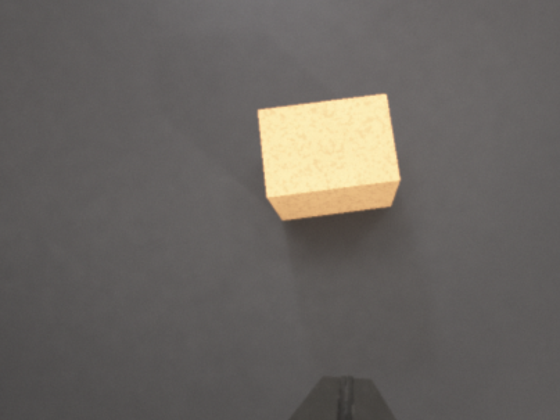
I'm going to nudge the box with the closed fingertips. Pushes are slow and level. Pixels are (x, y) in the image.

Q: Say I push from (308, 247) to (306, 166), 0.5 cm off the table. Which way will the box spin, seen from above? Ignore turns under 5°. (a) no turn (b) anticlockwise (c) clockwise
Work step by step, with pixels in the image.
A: In the image, it goes mostly up.
The center of mass is at (330, 162). Projected to the push's height, it's at (331, 174).
The push's line passes left of the center of mass.
Pushing up, left of the center of mass, turns it clockwise.
Answer: c
